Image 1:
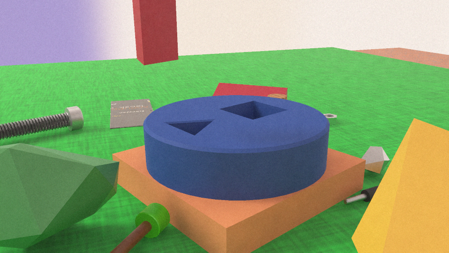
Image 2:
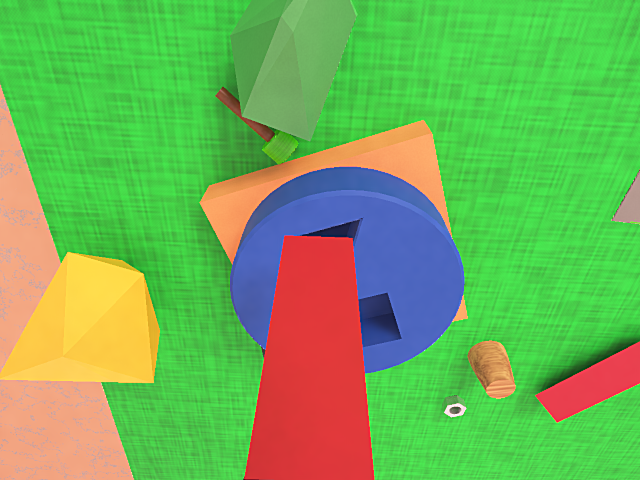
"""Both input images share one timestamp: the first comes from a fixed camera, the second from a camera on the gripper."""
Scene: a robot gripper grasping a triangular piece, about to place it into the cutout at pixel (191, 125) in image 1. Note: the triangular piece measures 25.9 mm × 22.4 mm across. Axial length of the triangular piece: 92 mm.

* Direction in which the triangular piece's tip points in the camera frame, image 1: [0.01, 0.95, 0.31]
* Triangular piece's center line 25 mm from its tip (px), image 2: [316, 293]
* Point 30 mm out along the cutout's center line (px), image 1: [189, 79]

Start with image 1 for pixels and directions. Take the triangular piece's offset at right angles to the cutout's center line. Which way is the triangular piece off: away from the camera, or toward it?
toward
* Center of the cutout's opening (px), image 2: [334, 243]

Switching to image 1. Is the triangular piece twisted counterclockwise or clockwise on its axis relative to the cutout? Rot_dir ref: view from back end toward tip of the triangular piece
Clockwise
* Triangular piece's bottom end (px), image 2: [317, 253]
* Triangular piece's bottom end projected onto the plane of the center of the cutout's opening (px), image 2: [319, 201]

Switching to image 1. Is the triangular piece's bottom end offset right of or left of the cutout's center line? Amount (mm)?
21 mm left

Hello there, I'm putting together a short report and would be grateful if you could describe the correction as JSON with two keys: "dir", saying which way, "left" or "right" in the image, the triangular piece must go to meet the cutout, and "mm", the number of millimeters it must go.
{"dir": "right", "mm": 21}
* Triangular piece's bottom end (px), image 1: [153, 61]
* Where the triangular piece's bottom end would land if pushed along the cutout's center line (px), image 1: [157, 133]
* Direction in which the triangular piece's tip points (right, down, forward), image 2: [0.02, -0.53, 0.85]
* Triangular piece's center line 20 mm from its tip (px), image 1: [150, 25]

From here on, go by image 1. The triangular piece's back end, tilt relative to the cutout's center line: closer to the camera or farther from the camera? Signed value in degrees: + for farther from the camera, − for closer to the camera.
0.0
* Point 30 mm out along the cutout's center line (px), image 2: [335, 279]
